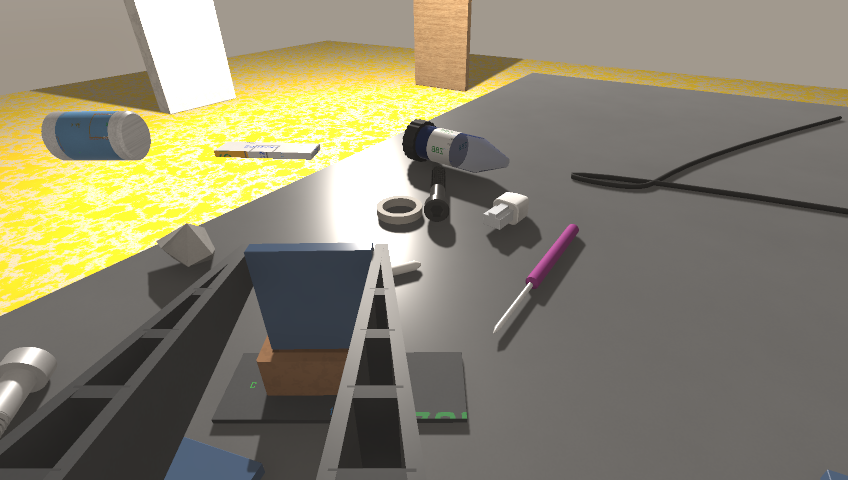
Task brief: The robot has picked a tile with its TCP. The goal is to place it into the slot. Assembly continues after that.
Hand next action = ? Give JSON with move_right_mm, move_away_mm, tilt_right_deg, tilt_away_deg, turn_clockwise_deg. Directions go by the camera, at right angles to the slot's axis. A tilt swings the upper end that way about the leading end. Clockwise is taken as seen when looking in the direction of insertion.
{"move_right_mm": 0.2, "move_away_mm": 0.2, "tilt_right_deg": 1, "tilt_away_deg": 0, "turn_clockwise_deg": 0}
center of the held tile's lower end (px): [328, 344]
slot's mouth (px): [329, 346]
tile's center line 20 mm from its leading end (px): [319, 299]
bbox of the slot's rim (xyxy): [271, 340, 384, 352]
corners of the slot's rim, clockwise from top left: [276, 341], [384, 340], [383, 352], [271, 352]
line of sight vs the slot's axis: 46 deg
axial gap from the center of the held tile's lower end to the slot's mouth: 1.3 mm
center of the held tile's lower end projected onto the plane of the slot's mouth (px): [328, 346]
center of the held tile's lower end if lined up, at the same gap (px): [328, 343]
